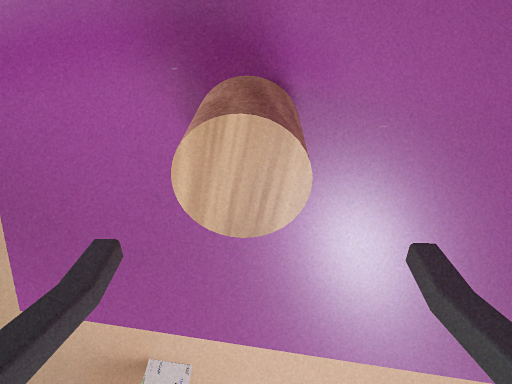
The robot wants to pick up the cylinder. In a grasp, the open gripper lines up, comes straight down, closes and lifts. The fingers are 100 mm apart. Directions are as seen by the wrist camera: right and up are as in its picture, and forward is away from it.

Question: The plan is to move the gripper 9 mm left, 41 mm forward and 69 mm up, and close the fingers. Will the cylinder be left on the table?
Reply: Yes

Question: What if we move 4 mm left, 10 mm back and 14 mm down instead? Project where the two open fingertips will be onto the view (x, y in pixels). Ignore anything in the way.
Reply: (95, 299) and (408, 304)

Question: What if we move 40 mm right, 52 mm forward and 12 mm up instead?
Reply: (241, 208) and (443, 210)
